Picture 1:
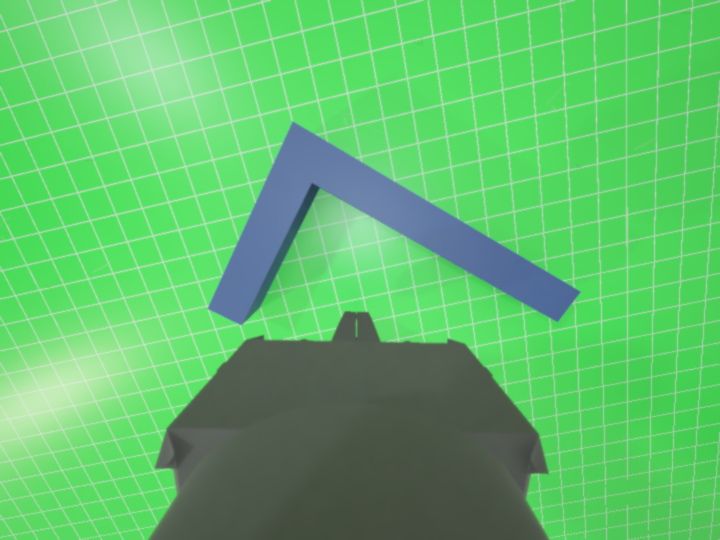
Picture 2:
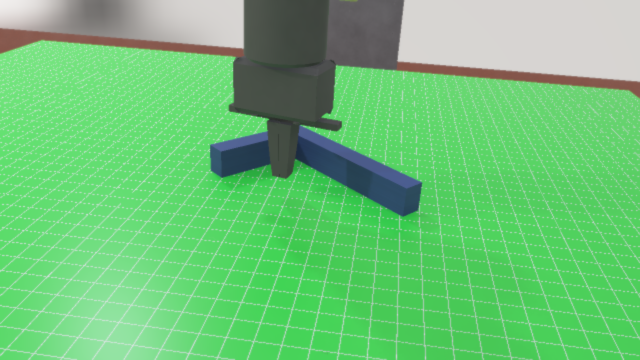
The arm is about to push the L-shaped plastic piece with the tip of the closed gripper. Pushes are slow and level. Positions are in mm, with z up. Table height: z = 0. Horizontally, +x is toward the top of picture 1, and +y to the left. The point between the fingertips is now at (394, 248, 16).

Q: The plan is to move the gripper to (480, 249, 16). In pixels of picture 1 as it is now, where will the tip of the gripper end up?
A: (352, 148)

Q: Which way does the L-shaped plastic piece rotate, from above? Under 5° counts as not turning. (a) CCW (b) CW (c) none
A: b
